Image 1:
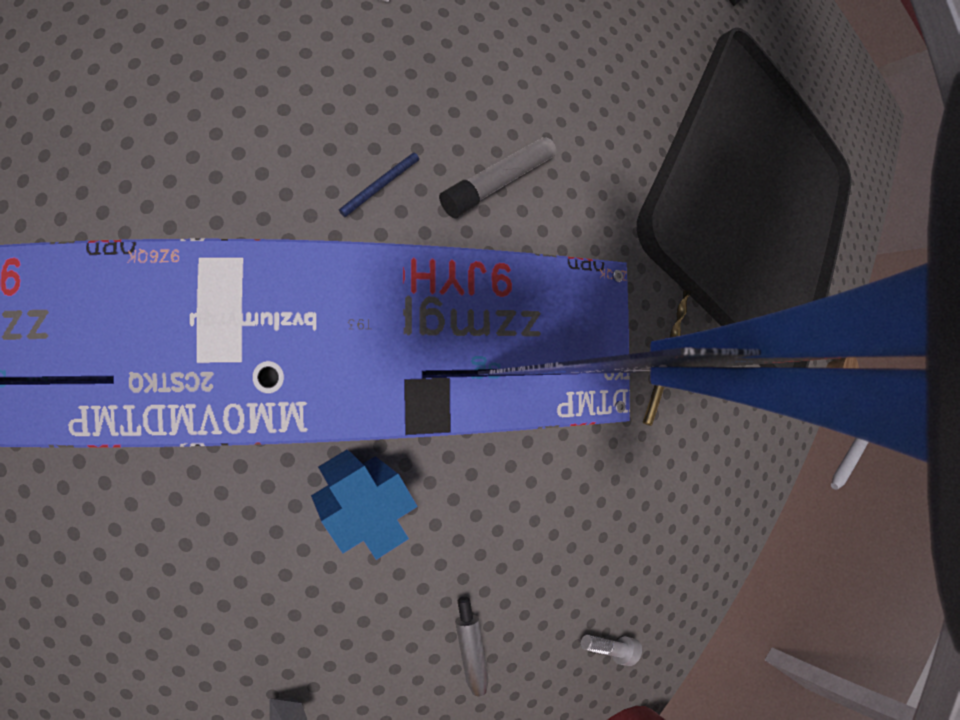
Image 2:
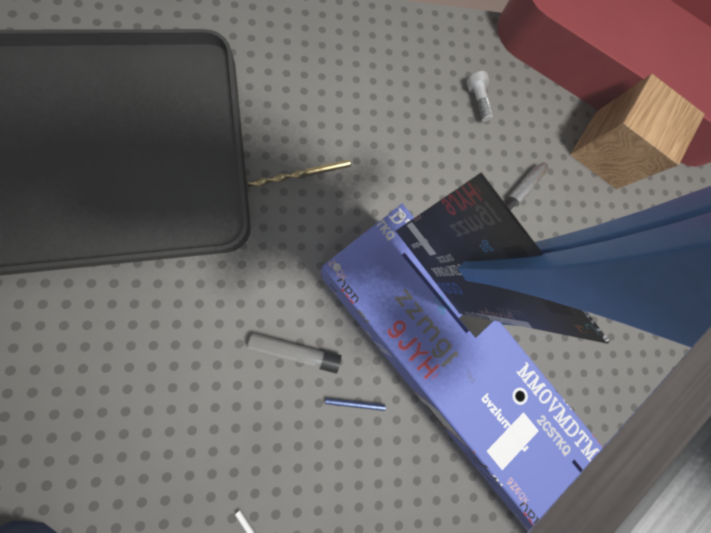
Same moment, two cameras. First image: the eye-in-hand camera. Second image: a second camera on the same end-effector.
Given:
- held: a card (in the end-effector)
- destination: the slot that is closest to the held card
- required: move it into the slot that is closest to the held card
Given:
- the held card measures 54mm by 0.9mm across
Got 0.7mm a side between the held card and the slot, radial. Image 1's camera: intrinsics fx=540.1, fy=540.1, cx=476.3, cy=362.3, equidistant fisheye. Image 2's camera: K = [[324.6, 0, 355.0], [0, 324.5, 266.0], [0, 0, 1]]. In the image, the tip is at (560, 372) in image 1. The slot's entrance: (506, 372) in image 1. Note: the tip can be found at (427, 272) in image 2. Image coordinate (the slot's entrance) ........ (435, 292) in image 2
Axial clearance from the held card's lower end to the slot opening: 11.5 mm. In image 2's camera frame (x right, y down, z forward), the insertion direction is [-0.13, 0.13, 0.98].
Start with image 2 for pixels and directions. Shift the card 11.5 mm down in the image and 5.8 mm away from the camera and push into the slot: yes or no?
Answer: No. Swing the card's rear end 4 degrees up in the image, pivoting on its tip. Then make that move, and push it straight in.
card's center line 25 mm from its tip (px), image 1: (605, 368)
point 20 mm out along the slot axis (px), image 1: (537, 373)
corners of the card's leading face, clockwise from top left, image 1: (482, 371), (628, 370), (628, 373), (482, 374)
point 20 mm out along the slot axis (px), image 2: (450, 290)
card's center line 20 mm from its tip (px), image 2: (443, 270)
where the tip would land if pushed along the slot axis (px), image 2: (420, 274)
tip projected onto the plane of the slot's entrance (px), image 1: (542, 371)
